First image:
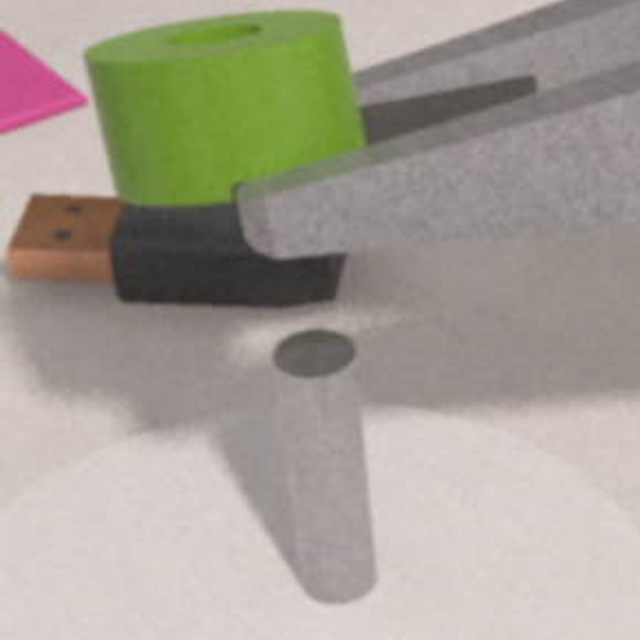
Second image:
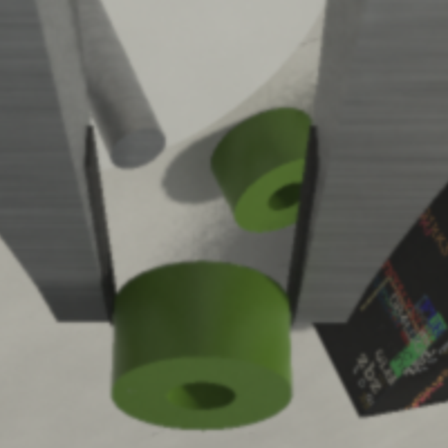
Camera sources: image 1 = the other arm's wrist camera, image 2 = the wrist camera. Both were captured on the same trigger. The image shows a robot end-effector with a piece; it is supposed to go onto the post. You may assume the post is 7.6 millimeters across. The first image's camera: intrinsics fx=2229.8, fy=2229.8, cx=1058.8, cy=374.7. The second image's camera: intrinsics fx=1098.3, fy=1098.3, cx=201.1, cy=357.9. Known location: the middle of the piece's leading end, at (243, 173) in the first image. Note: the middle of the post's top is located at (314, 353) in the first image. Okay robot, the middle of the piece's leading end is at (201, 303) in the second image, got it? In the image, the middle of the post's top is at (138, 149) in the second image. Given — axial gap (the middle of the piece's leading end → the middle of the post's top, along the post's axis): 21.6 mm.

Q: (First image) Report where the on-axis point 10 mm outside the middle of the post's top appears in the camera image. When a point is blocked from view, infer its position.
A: (304, 268)

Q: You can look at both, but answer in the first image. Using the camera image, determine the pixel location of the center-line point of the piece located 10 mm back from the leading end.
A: (219, 62)

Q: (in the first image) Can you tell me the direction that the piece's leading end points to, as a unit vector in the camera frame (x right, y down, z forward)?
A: [0.08, 0.94, 0.34]

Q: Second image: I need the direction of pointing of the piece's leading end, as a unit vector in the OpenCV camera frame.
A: [0.00, -0.90, 0.43]

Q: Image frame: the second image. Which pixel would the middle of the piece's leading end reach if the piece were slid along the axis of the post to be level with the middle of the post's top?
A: (141, 169)

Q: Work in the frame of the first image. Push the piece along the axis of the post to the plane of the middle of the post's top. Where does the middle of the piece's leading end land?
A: (268, 364)

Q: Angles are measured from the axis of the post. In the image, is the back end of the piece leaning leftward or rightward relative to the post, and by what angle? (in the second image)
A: Leftward, 21°

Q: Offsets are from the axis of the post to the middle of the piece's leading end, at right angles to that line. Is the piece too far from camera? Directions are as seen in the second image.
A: Yes
